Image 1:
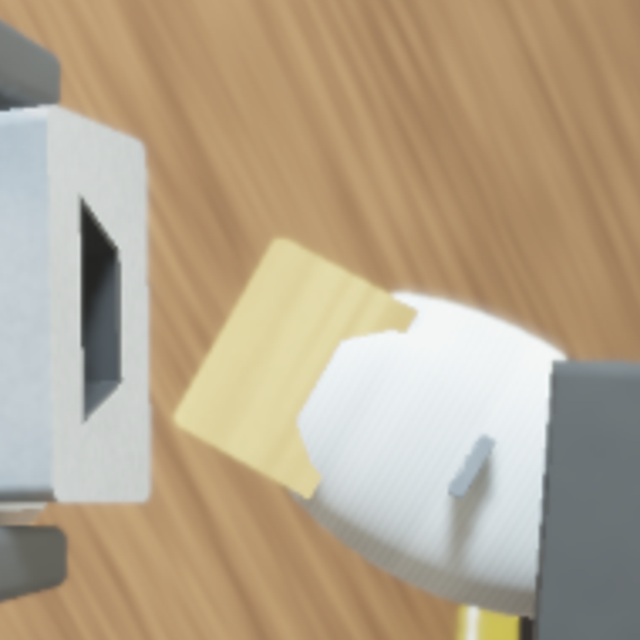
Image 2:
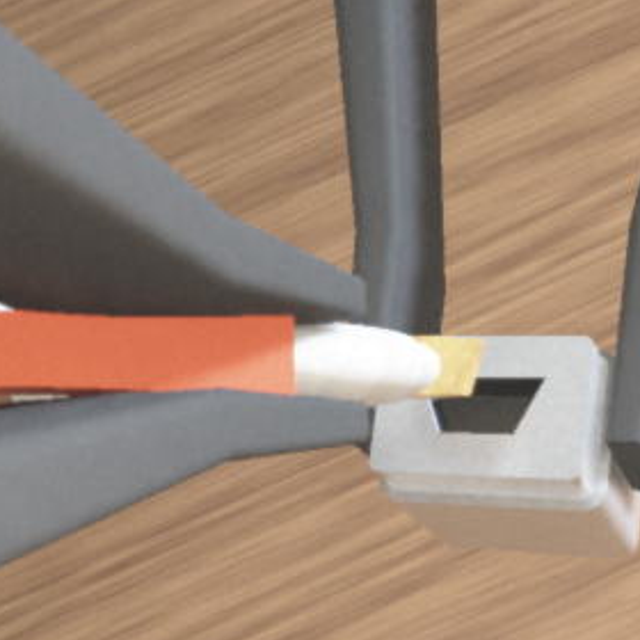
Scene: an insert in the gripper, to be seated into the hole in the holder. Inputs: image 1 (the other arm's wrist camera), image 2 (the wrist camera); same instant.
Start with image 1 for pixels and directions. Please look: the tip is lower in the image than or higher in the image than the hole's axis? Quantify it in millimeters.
1.5 mm lower

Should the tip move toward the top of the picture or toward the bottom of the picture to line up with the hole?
up
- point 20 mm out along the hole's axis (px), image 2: (431, 345)
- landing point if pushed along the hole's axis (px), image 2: (465, 396)
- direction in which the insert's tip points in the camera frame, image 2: [0.84, -0.04, 0.55]

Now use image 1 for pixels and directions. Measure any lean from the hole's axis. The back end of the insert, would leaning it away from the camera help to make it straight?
No

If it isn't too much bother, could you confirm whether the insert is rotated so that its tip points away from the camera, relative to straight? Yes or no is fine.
No
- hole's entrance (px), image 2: (478, 405)
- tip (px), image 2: (445, 371)
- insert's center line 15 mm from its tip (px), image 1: (445, 449)
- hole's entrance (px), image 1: (101, 312)
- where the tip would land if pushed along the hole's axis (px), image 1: (95, 337)
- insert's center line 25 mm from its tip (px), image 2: (257, 364)
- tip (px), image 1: (226, 329)

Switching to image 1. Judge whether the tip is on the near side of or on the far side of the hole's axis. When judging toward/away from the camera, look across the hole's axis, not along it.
near side

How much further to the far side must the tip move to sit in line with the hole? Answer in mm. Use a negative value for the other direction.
+1.2
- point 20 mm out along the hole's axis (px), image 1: (416, 291)

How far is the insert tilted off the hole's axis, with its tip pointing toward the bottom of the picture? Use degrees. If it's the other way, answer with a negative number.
-32

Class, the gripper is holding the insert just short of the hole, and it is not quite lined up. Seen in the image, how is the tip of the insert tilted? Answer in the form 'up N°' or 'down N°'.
up 32°

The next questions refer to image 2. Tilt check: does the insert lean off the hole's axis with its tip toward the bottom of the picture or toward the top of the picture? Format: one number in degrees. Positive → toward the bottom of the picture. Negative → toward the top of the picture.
-9

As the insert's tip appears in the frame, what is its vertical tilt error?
Tip tilted up

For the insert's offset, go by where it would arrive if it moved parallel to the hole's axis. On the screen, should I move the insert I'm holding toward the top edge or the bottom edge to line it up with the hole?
bottom

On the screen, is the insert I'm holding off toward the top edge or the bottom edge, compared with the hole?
top
